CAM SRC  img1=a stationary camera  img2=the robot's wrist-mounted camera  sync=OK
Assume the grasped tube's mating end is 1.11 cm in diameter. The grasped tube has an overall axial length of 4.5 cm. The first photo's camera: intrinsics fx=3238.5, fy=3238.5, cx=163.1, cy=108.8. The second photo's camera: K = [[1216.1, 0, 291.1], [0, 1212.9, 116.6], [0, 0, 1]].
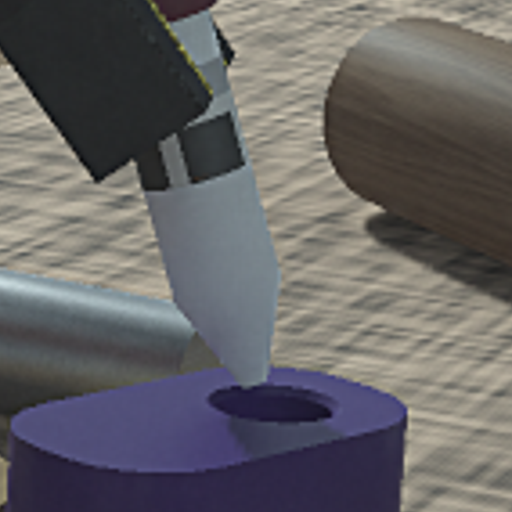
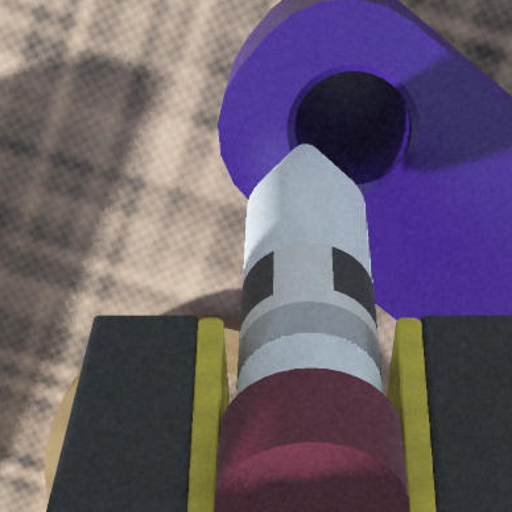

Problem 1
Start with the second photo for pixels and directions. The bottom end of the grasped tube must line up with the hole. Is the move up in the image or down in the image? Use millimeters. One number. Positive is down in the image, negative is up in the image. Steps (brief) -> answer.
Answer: Tip at (305, 155), hole at (353, 130)
Gap along the axis ≈ 0.6 mm
Pushed straight in, it lands at (305, 154)
Its miss has a component of 24.1 px down in the image
Scale that way ≈ 9.65 px/mm
Offset = 24.1 / 9.65 = 2.5 mm
Answer: -2.5

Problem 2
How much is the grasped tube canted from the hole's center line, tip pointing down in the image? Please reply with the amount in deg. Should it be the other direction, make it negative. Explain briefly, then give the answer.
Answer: Tip at (305, 155)
30 mm back along its center line: (309, 358)
If it were straight, that would be at (308, 250)
The difference has a component of 115.9 px down in the image
At about 12.13 px/mm, that's 115.9 / 12.13 = 9.6 mm
Its tail end leans asin(9.6 / 30) = 19° that way, so its tip points up in the image
Answer: -19

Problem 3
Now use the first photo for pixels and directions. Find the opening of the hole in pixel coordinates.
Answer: (274, 403)

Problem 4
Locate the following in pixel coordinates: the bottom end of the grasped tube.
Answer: (253, 382)

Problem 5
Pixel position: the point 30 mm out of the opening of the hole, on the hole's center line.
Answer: (293, 107)

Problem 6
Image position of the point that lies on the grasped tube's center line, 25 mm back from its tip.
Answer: (188, 147)

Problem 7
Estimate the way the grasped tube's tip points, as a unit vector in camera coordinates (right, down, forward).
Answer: [0.26, 0.95, 0.15]

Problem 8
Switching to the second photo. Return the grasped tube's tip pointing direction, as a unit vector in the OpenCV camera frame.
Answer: [0.00, -0.51, 0.86]

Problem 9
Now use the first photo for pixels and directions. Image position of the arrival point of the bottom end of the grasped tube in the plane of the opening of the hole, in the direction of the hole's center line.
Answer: (253, 388)

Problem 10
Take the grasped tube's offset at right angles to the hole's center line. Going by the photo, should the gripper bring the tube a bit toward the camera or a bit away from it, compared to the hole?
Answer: A bit toward the camera, 5.0 mm.

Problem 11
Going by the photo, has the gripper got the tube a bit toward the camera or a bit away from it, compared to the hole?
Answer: A bit away from the camera, 5.0 mm.

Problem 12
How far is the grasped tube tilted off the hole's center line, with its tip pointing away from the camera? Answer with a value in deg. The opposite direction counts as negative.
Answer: -1
